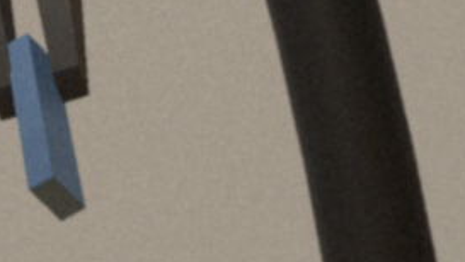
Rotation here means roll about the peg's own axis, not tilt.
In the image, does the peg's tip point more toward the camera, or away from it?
toward

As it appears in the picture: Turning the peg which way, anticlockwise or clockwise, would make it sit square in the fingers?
clockwise
